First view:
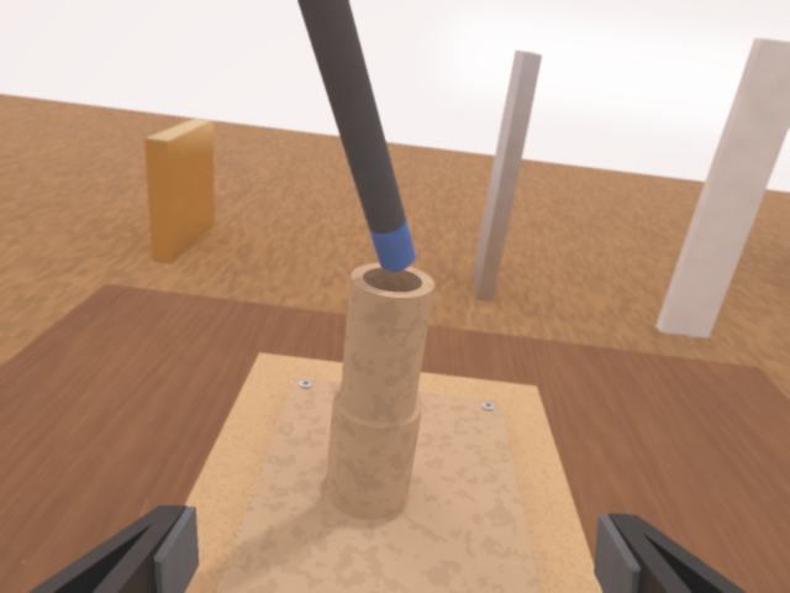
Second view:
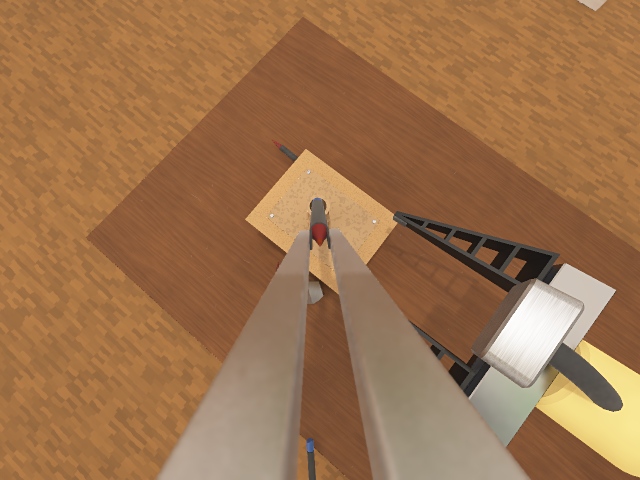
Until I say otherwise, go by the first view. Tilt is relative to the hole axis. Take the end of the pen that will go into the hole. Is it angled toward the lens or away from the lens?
Away from the lens

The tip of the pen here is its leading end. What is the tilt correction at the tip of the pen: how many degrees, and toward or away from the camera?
17° toward the camera

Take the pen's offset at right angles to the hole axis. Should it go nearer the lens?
Yes

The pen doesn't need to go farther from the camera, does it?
No, it doesn't.

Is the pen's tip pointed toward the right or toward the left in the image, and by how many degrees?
Toward the right, 19°

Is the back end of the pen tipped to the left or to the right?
left

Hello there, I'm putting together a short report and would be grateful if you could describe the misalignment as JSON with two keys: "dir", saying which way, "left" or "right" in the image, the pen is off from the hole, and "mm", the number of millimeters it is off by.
{"dir": "right", "mm": 1}

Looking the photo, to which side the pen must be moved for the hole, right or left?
Left
